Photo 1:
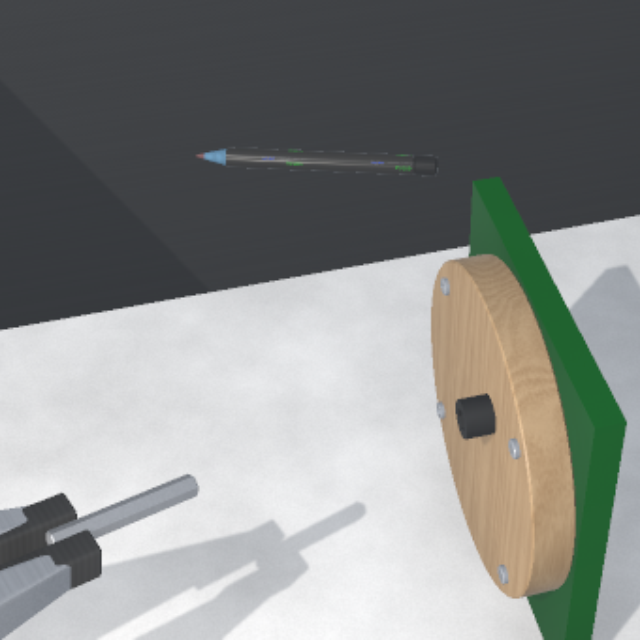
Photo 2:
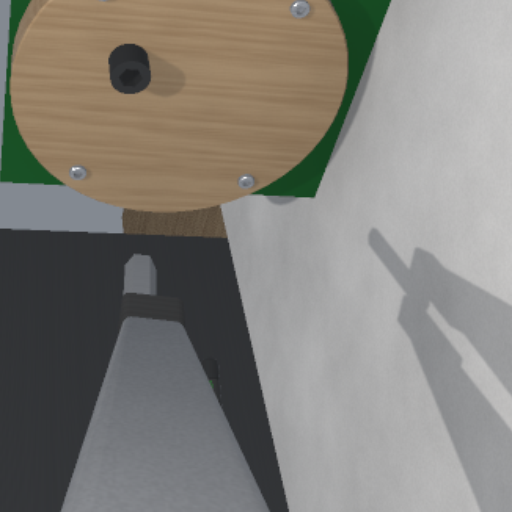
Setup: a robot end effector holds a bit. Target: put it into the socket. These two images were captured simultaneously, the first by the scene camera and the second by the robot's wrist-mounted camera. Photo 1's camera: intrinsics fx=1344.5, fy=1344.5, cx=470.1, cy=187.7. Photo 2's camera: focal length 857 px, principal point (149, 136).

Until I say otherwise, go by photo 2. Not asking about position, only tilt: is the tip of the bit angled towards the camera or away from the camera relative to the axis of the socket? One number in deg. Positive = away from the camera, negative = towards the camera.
22
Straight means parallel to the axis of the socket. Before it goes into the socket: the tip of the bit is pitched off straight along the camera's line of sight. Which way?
Away from the lens
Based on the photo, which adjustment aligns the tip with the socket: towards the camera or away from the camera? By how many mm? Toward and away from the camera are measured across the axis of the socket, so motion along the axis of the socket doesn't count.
away, 8.9 mm
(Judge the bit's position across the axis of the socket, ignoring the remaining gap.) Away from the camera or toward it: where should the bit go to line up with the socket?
Away from it
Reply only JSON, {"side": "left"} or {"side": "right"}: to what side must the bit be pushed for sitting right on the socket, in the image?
{"side": "right"}
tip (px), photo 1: (193, 484)
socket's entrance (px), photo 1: (461, 419)
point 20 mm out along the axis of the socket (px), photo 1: (396, 432)
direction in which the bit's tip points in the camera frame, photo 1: [0.77, -0.24, 0.58]
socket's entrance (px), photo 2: (130, 77)
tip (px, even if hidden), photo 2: (140, 266)
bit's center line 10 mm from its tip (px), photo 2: (140, 288)
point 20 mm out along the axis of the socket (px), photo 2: (136, 120)
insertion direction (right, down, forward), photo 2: [-0.09, -0.65, 0.76]
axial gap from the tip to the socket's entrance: 80.4 mm
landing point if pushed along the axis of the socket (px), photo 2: (117, 54)
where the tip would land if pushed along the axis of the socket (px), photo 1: (469, 427)
